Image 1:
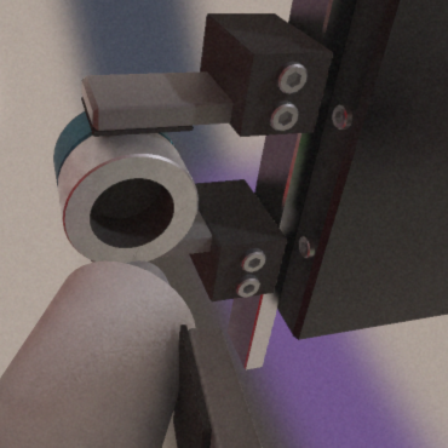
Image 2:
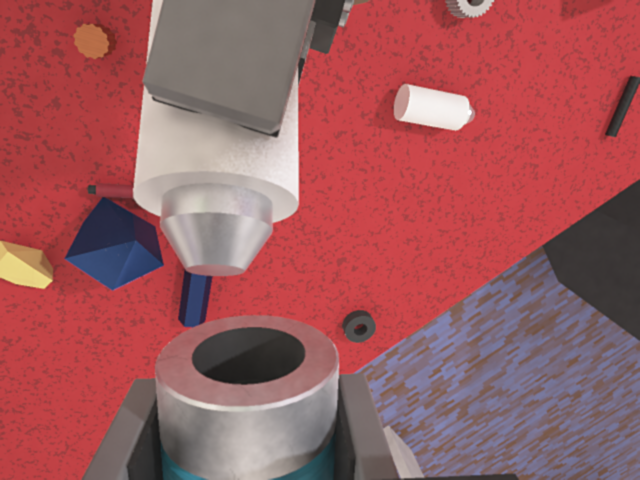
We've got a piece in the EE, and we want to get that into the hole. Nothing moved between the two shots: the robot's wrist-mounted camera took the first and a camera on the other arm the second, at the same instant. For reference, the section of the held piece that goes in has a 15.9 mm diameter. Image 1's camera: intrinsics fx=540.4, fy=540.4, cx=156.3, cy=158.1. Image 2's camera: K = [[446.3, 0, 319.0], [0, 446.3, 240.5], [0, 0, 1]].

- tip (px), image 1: (144, 278)
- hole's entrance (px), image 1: (132, 214)
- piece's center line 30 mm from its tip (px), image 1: (74, 427)
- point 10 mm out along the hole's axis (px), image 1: (144, 248)
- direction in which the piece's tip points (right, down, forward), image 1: [0.29, -0.47, 0.83]
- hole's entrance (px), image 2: (249, 352)
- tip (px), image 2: (215, 270)
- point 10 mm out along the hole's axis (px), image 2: (248, 290)
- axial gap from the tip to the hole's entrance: 12.9 mm
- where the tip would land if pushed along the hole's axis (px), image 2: (218, 352)
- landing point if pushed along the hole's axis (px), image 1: (130, 233)
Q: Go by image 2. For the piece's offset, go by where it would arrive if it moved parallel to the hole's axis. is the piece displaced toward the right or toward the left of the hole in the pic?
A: toward the left
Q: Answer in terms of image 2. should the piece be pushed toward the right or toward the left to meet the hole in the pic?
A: toward the right
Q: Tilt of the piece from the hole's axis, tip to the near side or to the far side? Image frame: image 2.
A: near side
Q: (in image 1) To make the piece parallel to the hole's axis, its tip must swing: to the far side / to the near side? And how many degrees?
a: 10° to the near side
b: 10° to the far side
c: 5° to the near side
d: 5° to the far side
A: a
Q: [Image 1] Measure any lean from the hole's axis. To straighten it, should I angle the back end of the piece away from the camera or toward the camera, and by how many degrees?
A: Away from the camera, 10 degrees
